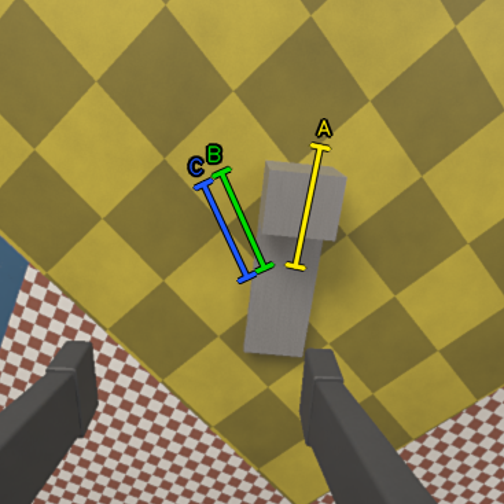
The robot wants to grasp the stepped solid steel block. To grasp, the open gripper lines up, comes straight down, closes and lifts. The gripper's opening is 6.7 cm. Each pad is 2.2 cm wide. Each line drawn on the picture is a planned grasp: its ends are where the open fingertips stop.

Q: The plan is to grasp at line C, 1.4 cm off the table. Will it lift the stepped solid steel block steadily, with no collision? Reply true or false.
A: false
